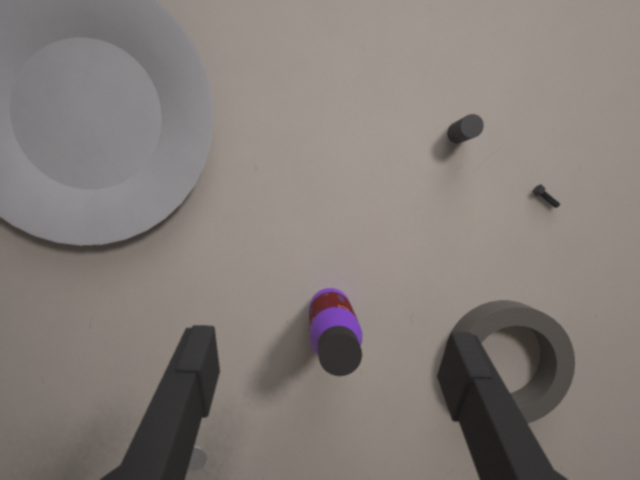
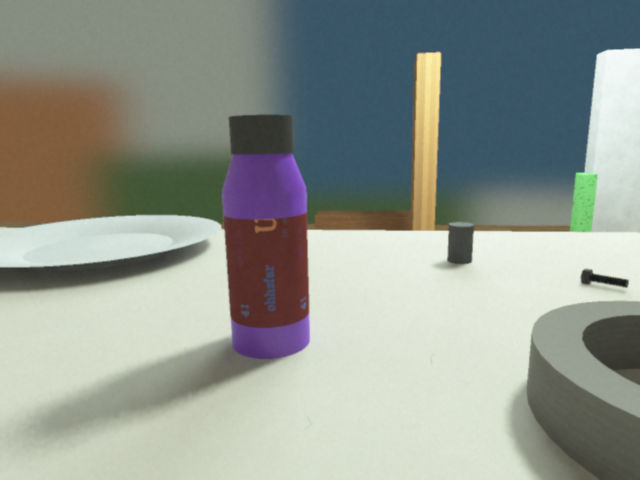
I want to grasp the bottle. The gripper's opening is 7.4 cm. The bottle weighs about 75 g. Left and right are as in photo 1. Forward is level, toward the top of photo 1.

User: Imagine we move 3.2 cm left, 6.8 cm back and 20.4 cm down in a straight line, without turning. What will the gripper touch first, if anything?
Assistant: The bottle
